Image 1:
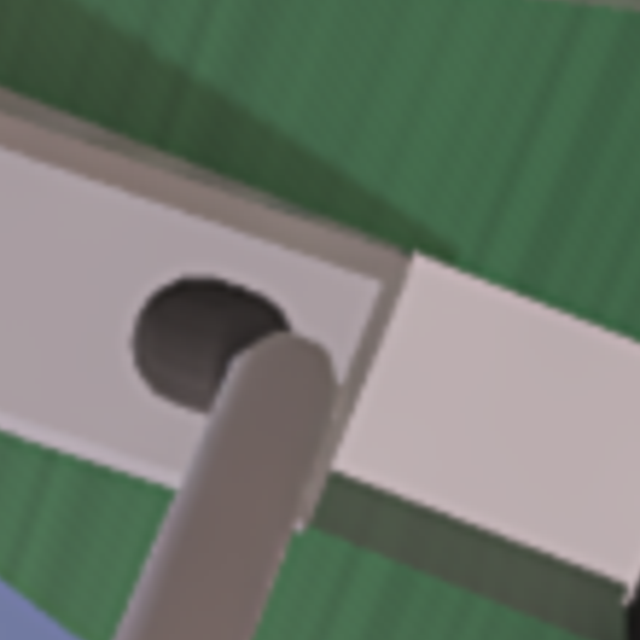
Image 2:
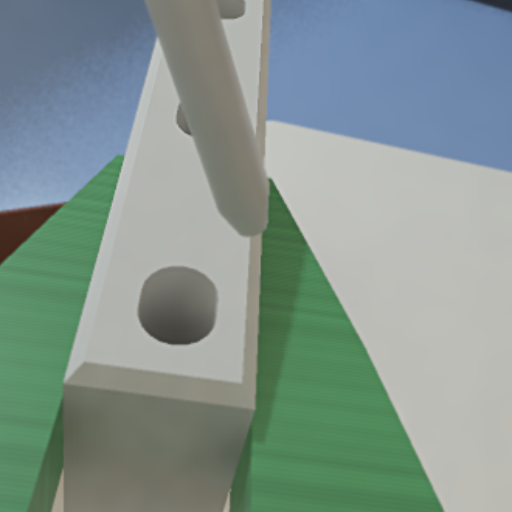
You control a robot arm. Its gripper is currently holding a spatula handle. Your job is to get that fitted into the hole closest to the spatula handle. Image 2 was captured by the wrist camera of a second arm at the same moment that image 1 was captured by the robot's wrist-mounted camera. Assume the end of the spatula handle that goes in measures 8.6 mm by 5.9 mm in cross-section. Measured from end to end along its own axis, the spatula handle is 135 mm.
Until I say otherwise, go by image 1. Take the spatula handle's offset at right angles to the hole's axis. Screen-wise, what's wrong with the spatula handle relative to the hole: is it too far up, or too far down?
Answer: It's too far up on the screen.
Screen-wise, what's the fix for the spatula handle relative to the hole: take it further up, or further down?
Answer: Take it further down on the screen.
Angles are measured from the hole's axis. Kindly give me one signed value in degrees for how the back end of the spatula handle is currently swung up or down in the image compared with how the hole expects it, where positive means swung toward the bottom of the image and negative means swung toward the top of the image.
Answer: +20°
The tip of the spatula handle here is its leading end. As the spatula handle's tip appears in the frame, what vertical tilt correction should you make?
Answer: Tip tilted down
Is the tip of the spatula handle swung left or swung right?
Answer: It's swung right.
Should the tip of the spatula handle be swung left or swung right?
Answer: It should be swung left.
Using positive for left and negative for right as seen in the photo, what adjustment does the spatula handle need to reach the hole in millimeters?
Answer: +5.7 mm
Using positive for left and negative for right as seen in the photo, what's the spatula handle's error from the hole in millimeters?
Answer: -5.7 mm
